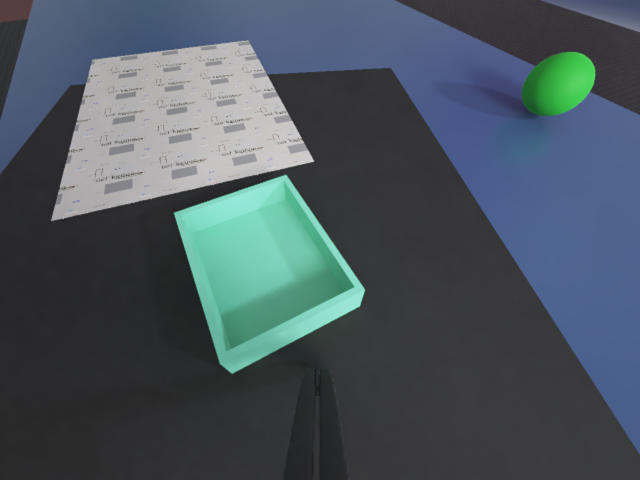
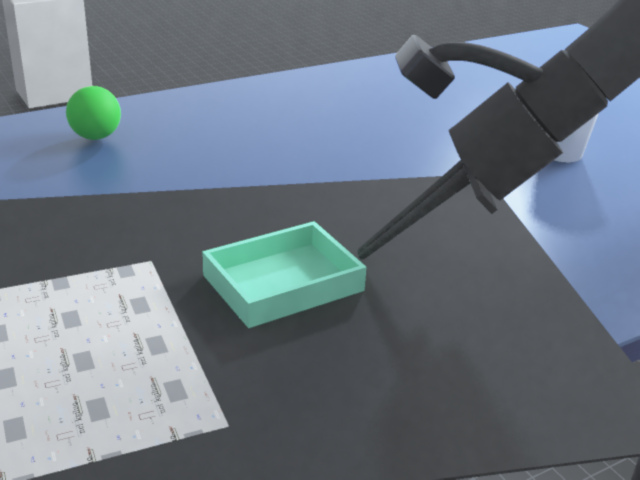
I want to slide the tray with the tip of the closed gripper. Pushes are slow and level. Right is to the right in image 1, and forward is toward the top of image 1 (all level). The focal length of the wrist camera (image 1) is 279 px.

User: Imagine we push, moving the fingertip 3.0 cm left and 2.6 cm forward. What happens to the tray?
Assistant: It slides, and turns clockwise by about 10° (seen from above).
